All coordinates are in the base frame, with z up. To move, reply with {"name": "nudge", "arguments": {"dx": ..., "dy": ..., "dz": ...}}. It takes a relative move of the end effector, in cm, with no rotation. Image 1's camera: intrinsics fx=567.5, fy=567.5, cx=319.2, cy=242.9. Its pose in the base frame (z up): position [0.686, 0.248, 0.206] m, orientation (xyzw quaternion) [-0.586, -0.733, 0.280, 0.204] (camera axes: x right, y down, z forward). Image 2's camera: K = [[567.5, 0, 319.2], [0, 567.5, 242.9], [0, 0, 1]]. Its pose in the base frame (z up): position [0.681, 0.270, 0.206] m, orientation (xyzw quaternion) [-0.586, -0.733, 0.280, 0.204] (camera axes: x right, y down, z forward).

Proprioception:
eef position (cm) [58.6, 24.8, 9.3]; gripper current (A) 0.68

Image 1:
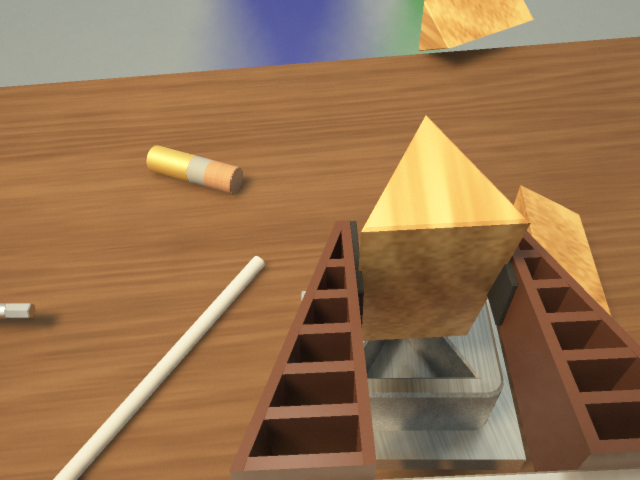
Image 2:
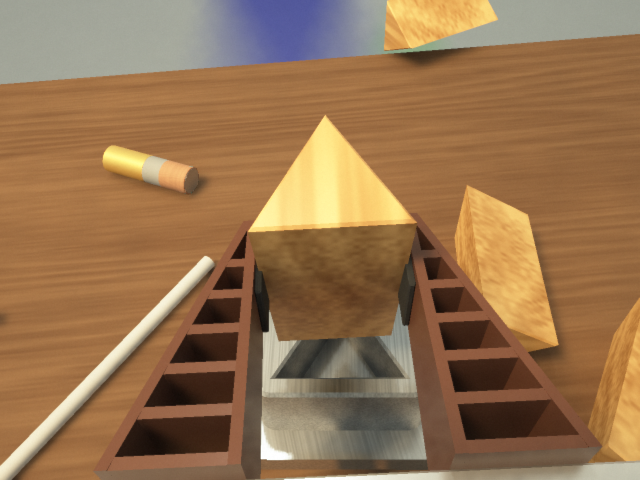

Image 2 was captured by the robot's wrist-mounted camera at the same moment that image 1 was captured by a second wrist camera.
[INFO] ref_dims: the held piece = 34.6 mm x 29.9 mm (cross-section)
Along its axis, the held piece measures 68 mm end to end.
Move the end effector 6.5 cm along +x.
{"name": "nudge", "arguments": {"dx": 6.5, "dy": 0.0, "dz": 0.0}}

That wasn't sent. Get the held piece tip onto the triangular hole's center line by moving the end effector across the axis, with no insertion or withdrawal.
{"name": "nudge", "arguments": {"dx": 0.1, "dy": 0.2, "dz": 0.0}}
